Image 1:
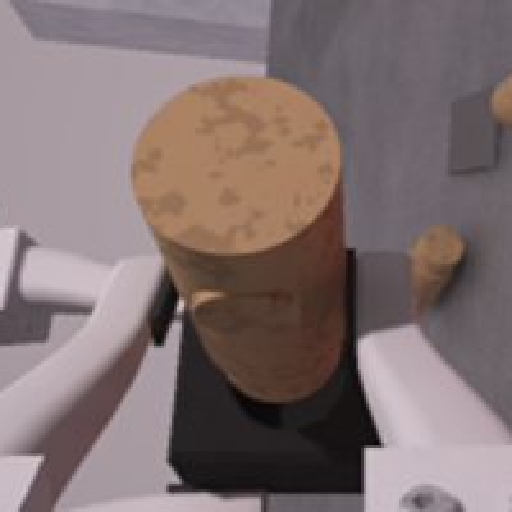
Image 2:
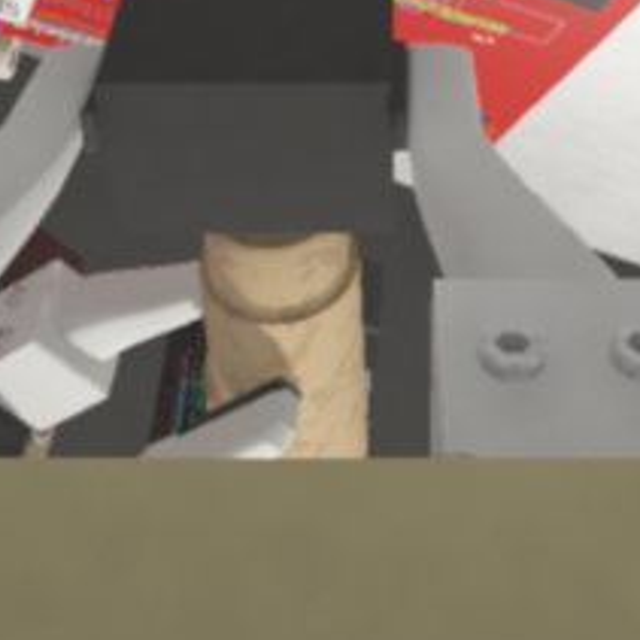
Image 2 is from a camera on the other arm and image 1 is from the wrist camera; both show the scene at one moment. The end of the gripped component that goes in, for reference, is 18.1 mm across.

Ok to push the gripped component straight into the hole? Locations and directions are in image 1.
Yes. It's lined up and straight, so guide it straight in.
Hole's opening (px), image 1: (288, 370)
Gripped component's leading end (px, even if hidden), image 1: (281, 344)
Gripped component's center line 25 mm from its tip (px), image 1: (263, 273)
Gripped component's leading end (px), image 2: (273, 195)
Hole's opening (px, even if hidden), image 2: (268, 126)
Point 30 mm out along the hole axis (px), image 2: (281, 293)
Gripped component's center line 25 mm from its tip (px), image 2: (284, 325)
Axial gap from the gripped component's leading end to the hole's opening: 11.5 mm
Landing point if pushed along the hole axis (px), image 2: (268, 126)
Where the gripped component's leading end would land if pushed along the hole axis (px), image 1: (287, 370)
